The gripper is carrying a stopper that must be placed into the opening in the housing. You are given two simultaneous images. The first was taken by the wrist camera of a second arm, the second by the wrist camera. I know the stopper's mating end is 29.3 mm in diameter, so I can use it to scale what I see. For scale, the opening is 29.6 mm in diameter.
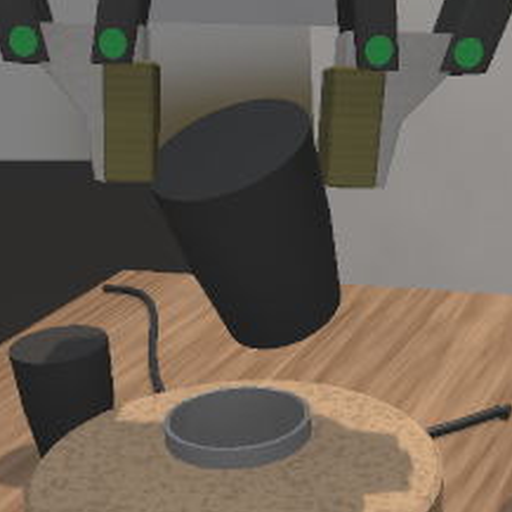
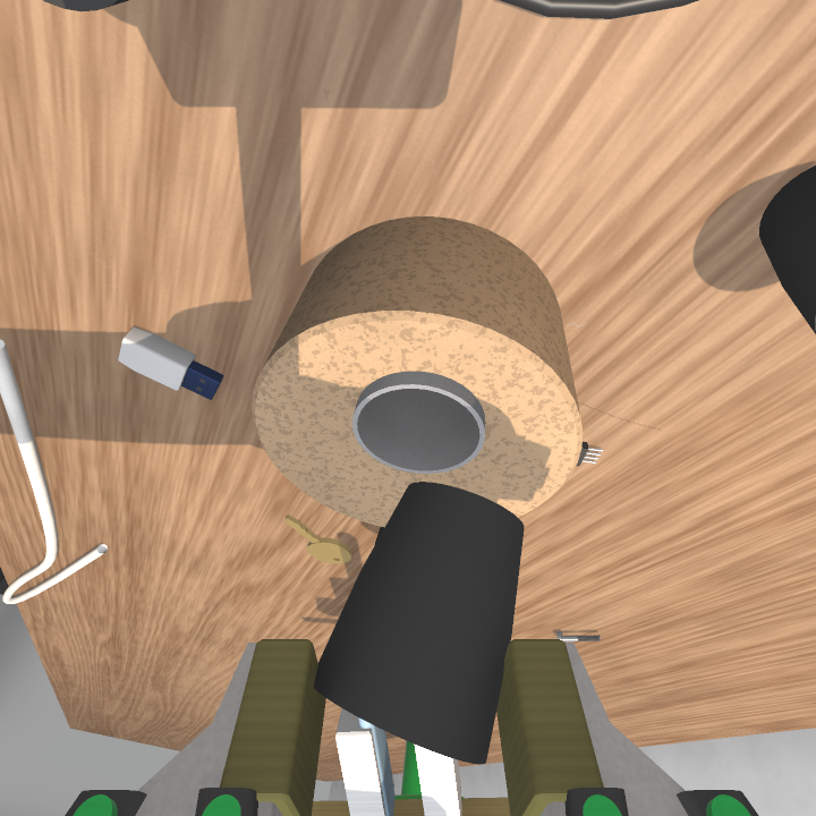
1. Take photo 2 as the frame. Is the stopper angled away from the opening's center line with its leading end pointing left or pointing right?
right
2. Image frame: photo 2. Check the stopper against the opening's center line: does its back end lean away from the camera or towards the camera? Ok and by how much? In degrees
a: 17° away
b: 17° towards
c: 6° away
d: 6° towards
a
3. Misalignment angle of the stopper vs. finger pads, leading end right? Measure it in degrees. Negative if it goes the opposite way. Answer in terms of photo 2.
21
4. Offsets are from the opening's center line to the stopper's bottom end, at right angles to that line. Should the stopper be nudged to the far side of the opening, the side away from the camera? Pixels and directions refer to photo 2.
Yes
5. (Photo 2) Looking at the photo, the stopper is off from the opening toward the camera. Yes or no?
Yes
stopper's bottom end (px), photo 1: (283, 309)
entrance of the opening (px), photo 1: (236, 416)
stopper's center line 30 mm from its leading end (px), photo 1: (239, 183)
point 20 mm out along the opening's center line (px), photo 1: (228, 328)
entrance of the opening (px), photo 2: (417, 433)
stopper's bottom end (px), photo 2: (463, 509)
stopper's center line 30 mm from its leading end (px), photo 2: (411, 670)
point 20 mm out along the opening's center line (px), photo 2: (407, 504)
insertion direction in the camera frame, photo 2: [0.12, -0.71, 0.69]
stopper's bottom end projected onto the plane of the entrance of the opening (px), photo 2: (467, 428)
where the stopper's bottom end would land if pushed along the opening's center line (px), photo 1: (289, 405)
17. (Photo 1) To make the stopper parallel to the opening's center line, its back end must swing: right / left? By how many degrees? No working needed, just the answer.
right, 14°
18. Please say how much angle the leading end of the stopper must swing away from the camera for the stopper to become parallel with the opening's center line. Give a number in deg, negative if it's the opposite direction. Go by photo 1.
-17
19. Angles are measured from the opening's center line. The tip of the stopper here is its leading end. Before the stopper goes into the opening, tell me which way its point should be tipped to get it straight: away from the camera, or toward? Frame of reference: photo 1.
Toward
